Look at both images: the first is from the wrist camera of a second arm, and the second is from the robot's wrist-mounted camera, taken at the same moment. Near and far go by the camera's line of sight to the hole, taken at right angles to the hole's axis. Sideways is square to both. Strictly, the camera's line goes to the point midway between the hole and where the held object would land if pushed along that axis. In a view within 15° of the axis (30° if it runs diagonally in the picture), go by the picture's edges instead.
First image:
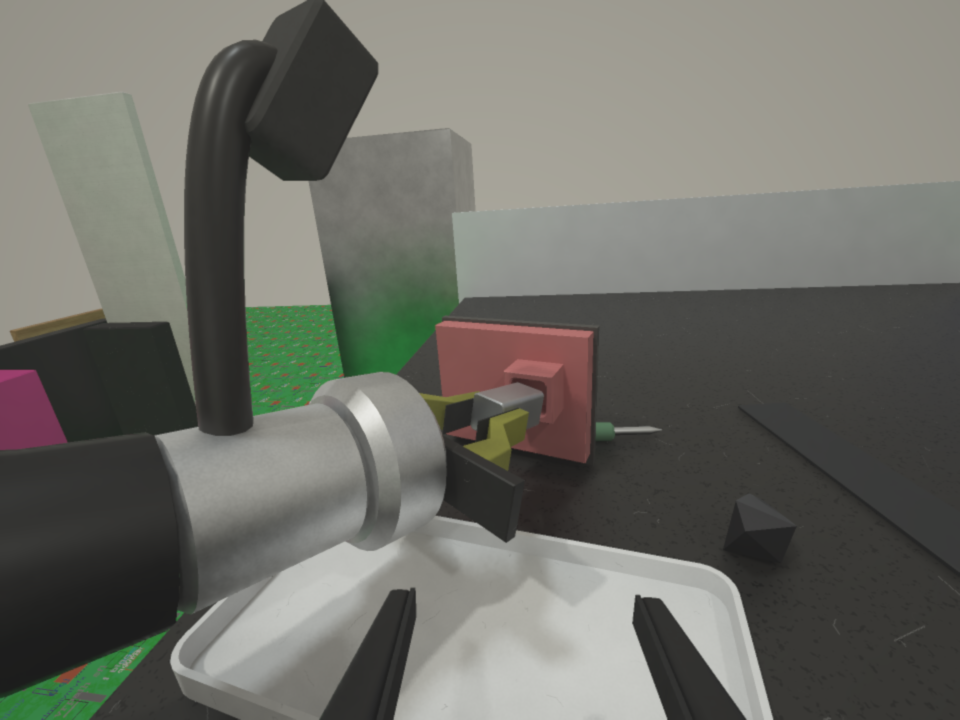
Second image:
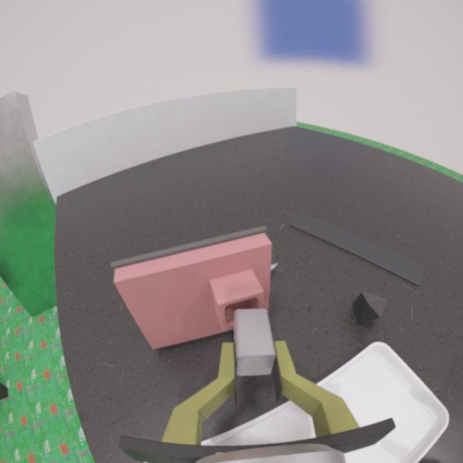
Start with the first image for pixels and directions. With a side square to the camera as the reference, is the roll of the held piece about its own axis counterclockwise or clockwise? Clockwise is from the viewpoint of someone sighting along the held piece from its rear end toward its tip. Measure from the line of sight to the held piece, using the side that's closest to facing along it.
clockwise
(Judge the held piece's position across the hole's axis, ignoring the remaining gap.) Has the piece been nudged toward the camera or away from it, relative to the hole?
Toward it
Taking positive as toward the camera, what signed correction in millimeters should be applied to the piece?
-1.8 mm
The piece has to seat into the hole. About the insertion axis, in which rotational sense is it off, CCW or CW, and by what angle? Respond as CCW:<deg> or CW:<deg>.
CW:6
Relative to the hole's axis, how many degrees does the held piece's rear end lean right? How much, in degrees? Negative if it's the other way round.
-18
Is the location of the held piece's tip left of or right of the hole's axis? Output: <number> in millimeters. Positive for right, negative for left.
2.0
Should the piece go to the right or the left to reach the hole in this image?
The left
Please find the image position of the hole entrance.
(527, 397)
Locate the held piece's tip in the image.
(527, 403)
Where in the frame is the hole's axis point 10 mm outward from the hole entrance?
(521, 404)
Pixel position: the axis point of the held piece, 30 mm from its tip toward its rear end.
(492, 414)
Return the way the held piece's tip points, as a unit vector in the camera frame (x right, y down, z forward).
[0.67, -0.11, 0.74]
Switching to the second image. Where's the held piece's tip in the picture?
(250, 320)
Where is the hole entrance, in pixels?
(242, 312)
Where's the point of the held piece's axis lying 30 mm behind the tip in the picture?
(254, 358)
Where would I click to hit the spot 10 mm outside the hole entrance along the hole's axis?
(247, 324)
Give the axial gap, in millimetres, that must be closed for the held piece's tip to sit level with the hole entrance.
7.8 mm
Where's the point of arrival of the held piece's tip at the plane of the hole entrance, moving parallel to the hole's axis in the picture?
(246, 310)
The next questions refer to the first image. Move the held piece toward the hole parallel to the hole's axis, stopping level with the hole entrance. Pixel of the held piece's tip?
(532, 397)
